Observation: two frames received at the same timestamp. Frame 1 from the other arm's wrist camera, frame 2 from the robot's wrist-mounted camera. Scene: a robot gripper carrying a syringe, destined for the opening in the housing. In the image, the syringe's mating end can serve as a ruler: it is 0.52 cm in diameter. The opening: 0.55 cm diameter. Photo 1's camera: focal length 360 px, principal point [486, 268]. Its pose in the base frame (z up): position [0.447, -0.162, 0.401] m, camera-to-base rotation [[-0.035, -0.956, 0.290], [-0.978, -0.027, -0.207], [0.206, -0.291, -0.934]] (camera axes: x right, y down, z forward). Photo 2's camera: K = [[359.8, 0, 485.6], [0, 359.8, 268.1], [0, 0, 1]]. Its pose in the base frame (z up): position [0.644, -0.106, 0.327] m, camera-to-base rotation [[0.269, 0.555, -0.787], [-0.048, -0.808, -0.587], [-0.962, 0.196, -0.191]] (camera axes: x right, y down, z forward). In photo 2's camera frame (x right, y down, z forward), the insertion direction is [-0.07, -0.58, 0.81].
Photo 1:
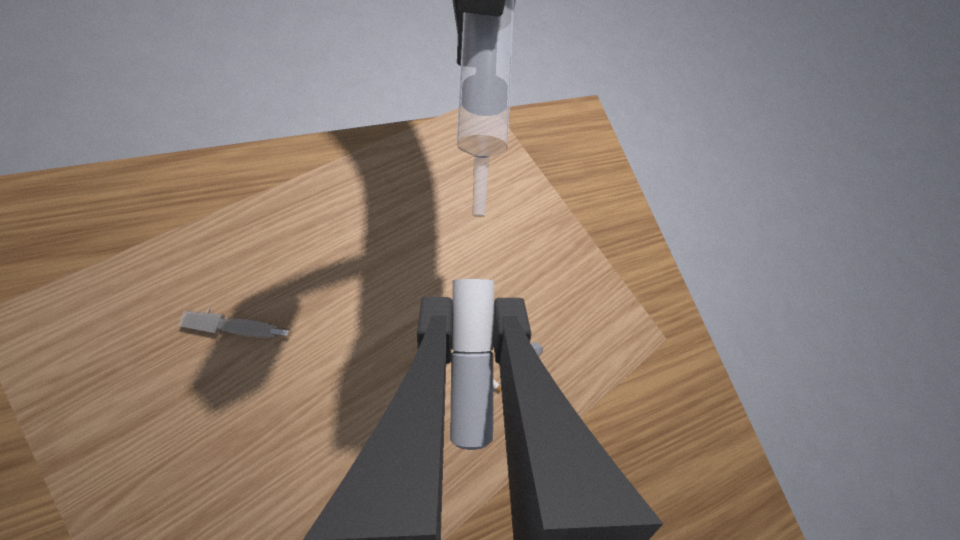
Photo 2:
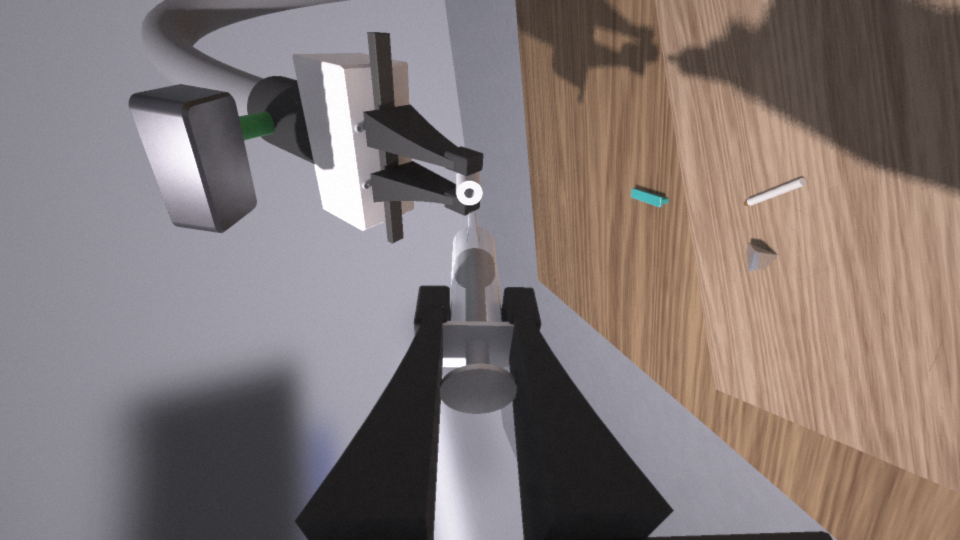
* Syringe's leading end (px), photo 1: [478, 215]
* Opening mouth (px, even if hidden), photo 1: [473, 280]
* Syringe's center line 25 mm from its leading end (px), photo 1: [482, 141]
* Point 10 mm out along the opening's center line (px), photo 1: [473, 249]
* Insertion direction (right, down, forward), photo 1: [-0.01, 1.00, -0.10]
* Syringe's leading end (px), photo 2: [472, 215]
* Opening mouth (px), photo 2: [469, 193]
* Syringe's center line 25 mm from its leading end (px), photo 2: [473, 245]
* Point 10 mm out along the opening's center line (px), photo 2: [470, 201]
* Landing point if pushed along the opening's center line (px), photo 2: [471, 196]
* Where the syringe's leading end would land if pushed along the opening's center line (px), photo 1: [478, 280]

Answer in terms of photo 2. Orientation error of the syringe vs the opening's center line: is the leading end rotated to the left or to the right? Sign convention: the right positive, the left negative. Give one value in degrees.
2

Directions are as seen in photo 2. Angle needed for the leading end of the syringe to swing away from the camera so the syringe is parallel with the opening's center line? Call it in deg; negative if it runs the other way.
2

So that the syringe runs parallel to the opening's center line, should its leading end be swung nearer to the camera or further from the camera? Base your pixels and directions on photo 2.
Further

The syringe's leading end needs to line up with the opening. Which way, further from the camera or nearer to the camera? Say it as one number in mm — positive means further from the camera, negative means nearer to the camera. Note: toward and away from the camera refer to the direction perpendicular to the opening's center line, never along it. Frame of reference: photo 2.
-1.7
